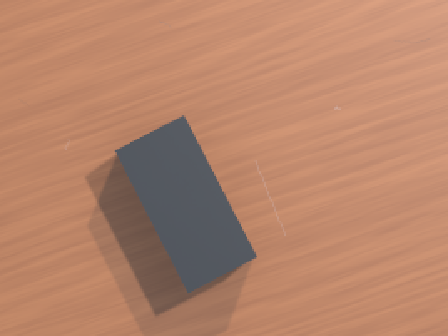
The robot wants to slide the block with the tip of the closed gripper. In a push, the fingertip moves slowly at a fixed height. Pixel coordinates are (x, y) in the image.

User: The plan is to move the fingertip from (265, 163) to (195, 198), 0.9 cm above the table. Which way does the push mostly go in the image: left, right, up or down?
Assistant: left

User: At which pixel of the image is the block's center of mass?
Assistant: (185, 203)

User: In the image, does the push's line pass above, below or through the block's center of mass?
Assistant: Through it

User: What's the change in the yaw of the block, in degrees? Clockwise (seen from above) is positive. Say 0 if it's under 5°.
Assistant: 0
